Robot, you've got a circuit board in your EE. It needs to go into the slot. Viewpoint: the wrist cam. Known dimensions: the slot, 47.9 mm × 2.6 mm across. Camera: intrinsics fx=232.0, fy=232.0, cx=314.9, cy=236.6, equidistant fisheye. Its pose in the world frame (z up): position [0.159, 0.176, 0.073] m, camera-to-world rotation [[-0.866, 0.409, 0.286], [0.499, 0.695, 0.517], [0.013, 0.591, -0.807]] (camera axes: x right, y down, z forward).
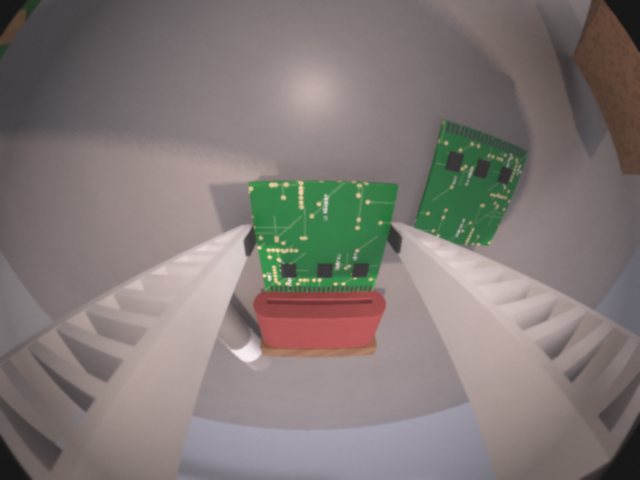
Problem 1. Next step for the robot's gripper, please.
It's lined up and straight, so push it straight in.
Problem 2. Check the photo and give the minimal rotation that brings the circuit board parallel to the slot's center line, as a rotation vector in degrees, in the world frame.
[0, 0, 0]
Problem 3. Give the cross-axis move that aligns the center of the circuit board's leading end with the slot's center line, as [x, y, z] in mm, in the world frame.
[0.0, 0.0, 0.4]
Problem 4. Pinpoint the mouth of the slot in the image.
[319, 301]
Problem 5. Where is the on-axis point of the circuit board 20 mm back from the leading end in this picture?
[321, 256]
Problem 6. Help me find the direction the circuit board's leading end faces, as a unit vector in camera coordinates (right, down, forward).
[-0.02, 0.81, 0.59]
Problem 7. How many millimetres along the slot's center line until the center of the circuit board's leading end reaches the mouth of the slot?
7.2 mm
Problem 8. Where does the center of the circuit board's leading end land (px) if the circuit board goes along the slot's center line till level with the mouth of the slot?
[319, 301]
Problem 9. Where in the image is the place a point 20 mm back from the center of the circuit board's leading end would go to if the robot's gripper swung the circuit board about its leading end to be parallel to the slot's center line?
[321, 256]
